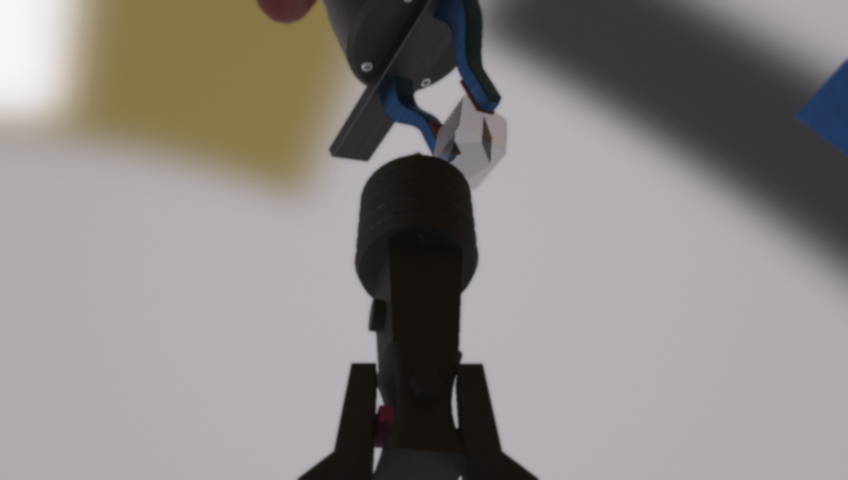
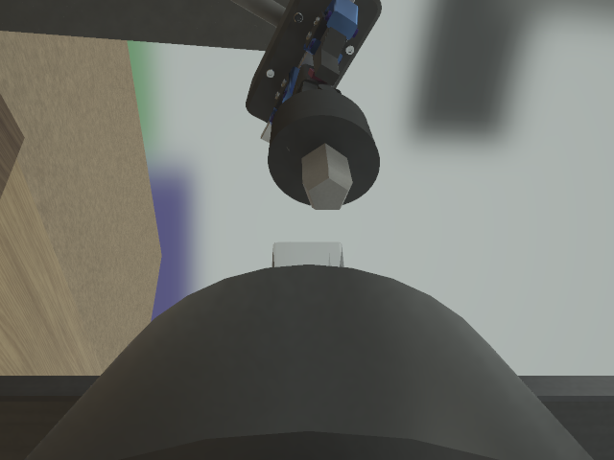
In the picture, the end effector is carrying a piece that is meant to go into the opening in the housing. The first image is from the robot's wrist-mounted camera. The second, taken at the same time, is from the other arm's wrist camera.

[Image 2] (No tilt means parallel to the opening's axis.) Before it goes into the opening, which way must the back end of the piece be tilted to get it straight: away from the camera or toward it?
The back end must be tilted 8.9° toward the camera.
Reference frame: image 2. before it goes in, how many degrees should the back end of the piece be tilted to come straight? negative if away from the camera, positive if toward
+8.9°
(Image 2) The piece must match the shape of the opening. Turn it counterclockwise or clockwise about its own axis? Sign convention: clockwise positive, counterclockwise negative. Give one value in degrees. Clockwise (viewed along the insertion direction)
17.8
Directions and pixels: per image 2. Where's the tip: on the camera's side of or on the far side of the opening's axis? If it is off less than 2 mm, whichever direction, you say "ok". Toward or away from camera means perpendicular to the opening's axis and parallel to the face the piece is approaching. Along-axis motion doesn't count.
Camera's side
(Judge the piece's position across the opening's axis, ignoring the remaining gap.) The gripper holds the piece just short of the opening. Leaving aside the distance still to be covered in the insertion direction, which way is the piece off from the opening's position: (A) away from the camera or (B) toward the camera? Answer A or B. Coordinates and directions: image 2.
B
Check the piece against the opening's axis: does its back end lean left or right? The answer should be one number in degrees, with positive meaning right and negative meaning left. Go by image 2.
-0.7
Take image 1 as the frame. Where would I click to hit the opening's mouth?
x=468, y=159
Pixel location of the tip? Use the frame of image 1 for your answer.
x=415, y=166
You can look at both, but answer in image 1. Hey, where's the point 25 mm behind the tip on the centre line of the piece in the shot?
x=415, y=216
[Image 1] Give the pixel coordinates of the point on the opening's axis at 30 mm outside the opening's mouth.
x=462, y=210
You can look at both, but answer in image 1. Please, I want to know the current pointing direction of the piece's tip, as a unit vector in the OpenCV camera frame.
[-0.01, -0.71, 0.71]
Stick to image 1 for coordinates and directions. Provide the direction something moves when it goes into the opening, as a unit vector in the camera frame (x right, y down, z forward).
[0.12, -0.64, 0.76]
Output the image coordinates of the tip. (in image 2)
x=328, y=196
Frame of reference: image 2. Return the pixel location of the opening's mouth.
x=307, y=262
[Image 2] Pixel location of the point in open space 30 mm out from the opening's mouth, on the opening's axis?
x=305, y=197
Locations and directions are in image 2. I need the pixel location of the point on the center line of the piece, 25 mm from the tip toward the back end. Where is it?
x=323, y=157
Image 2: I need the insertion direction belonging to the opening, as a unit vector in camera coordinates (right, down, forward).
[0.02, 0.71, -0.70]
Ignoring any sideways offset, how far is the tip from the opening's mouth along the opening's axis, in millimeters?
11.8 mm
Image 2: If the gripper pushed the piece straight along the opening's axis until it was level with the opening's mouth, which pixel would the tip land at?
x=330, y=224
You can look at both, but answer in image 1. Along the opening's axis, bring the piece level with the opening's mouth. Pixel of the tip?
x=419, y=148
